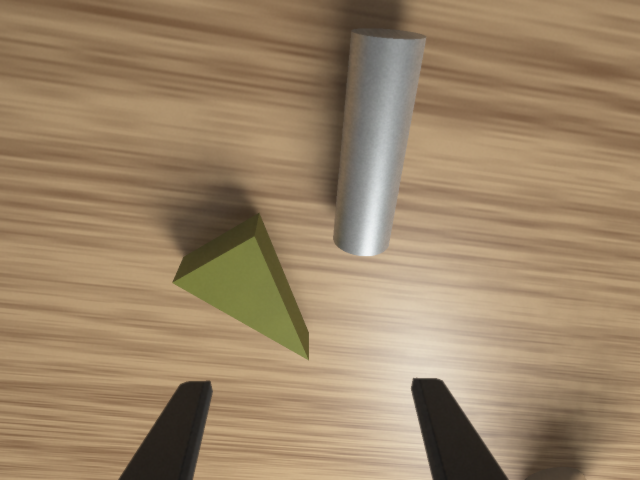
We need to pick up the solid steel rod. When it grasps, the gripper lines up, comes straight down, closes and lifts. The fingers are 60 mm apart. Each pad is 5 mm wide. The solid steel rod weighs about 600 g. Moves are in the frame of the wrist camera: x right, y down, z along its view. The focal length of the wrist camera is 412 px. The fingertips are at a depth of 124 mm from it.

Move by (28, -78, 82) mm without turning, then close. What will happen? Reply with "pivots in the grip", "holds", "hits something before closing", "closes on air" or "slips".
holds

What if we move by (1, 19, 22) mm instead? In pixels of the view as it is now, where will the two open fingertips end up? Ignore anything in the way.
(231, 416) and (401, 414)

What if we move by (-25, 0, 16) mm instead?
(149, 368) and (326, 366)

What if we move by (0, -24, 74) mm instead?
(252, 280) and (377, 279)

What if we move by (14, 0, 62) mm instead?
(279, 336) and (412, 335)

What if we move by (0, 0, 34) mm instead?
(235, 354) and (391, 352)

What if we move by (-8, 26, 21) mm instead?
(204, 437) and (375, 434)

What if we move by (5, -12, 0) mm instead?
(229, 346) and (428, 344)

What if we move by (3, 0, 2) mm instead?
(222, 383) and (418, 380)
